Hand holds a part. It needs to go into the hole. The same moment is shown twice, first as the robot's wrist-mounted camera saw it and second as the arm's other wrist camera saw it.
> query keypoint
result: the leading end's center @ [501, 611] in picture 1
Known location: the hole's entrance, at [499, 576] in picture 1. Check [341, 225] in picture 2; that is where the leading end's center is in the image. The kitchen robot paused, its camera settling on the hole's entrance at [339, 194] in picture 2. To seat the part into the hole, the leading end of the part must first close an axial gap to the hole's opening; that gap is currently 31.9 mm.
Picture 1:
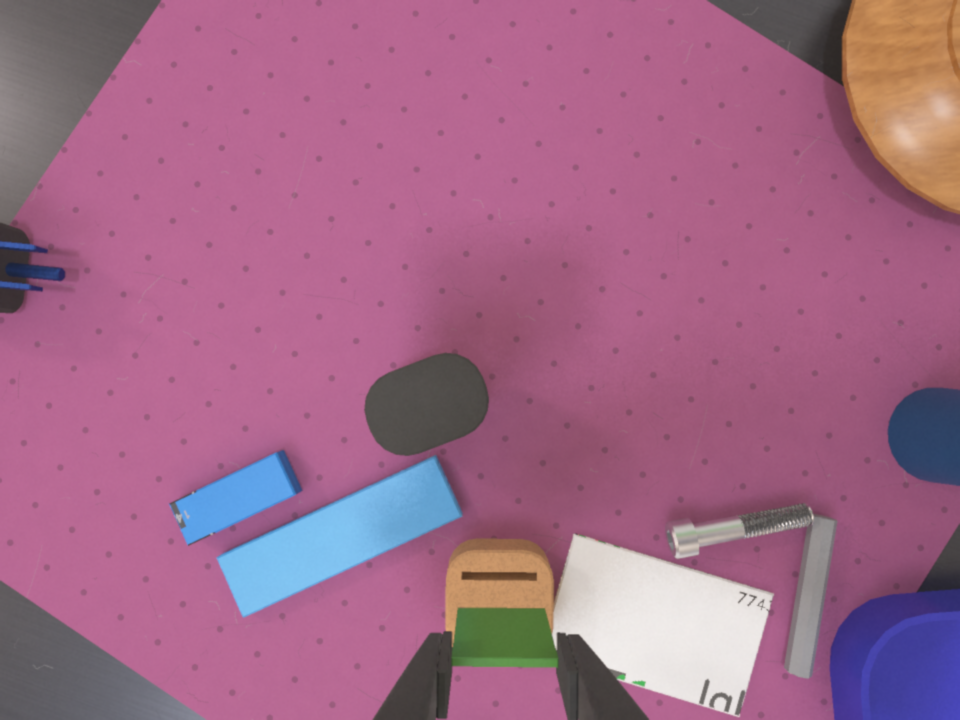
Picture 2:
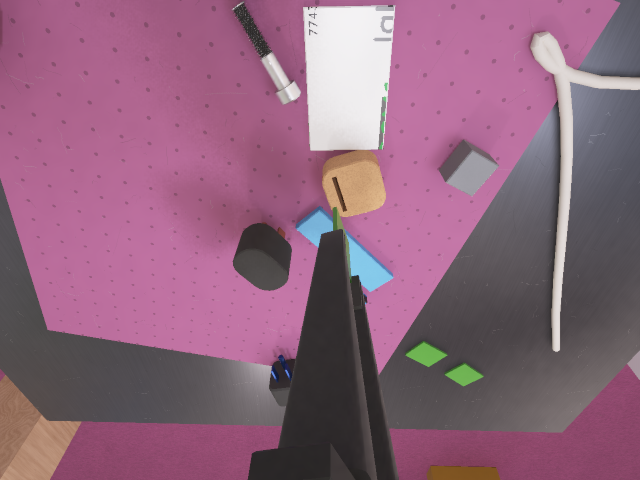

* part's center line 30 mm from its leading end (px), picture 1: [504, 658]
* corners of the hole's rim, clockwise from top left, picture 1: [461, 571], [537, 572], [537, 580], [461, 580]
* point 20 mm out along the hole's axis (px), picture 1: [500, 597]
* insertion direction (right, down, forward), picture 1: [0.01, 0.03, 1.00]
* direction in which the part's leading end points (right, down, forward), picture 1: [0.01, 0.03, 1.00]
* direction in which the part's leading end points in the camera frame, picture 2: [0.01, -0.61, 0.80]
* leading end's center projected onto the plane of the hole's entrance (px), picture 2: [339, 195]
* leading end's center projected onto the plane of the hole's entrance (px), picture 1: [498, 575]

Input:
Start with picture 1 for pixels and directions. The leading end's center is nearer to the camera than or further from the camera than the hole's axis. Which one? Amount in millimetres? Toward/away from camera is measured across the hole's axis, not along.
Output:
nearer, 0.1 mm

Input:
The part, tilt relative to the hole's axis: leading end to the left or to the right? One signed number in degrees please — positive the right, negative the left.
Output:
0
